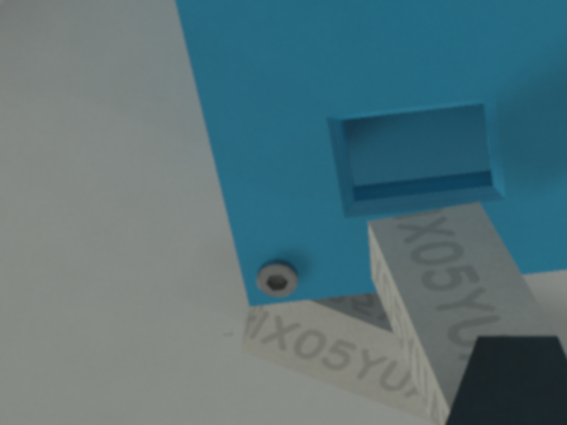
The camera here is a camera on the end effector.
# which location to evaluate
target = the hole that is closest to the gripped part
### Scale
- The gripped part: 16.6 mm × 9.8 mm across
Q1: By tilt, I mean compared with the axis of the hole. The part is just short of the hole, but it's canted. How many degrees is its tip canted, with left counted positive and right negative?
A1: +13°
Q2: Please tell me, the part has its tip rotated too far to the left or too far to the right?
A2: Too far to the left.
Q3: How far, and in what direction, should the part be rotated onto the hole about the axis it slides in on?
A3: 5 degrees counterclockwise
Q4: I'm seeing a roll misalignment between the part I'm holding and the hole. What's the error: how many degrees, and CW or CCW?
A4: 5° CW
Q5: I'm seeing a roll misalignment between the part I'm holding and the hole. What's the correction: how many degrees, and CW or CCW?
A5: 5° CCW
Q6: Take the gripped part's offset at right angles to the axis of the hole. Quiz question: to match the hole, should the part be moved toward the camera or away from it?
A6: Toward it
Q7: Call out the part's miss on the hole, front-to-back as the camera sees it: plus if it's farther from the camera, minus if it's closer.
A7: +8.6 mm
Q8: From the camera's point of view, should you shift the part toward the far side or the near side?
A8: The near side
